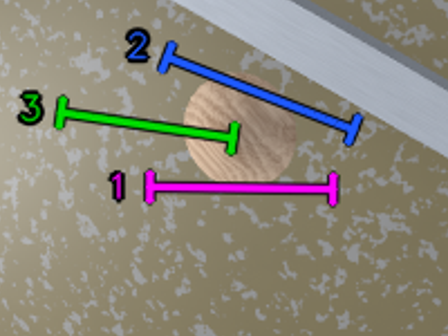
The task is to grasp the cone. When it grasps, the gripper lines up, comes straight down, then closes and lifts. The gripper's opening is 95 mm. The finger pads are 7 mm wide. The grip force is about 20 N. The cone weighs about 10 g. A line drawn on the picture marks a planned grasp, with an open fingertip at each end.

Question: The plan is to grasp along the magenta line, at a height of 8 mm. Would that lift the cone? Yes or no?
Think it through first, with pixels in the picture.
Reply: Open fingertips: (149, 186) and (333, 189)
Way in: clear.
Between the pads: nothing. They close 3 mm short of it.
Answer: No
